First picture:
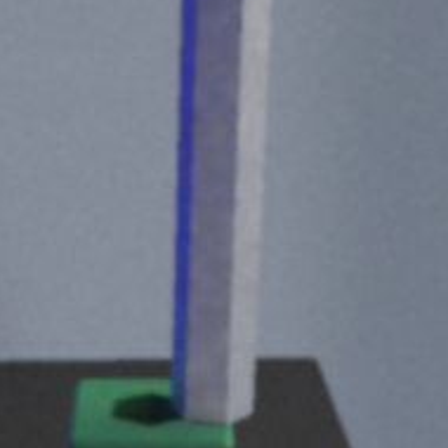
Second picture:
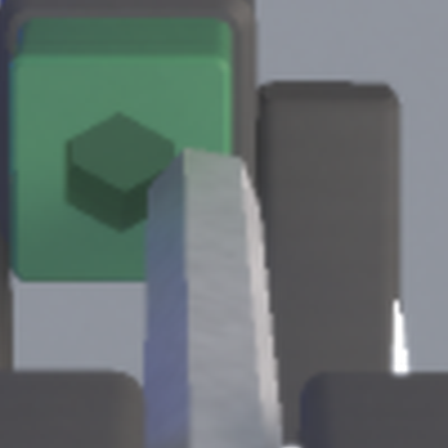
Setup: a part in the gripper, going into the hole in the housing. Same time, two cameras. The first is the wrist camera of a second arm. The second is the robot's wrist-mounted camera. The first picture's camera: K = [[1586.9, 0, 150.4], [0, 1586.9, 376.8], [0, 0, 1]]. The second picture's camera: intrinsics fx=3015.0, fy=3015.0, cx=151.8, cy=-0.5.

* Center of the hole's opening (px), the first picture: (150, 409)
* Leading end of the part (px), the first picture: (211, 413)
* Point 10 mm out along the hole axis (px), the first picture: (150, 283)
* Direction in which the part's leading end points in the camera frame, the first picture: [-0.02, 0.93, 0.36]
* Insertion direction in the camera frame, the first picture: [0.00, 0.93, 0.36]
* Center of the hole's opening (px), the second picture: (119, 172)
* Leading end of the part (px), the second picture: (203, 196)
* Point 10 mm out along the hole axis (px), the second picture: (113, 231)
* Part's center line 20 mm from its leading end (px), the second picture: (208, 323)
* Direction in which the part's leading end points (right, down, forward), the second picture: [0.00, -0.24, 0.97]
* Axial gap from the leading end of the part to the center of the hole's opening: 0.2 mm
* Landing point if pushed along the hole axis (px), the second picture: (203, 195)
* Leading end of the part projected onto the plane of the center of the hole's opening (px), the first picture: (211, 415)
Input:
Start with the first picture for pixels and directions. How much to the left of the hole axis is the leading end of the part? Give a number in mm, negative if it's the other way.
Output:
-4.6
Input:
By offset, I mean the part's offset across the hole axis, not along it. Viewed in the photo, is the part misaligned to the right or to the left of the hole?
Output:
Right
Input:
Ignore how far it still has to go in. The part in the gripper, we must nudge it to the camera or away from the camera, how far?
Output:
Away from the camera, 1.2 mm.
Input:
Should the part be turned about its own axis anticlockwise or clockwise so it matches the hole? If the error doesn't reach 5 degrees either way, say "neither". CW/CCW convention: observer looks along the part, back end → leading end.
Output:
Clockwise
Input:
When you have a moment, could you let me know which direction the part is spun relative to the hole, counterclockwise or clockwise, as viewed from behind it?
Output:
Counterclockwise
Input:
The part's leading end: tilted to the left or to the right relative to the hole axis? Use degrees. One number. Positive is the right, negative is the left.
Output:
-1
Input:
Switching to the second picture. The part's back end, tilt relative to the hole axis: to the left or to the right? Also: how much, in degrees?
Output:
Right, 1 degree
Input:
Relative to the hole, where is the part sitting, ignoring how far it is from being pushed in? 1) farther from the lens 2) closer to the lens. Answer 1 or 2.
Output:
1
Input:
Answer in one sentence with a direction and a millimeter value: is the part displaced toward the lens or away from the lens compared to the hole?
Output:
It is displaced 1.0 mm away from the lens.
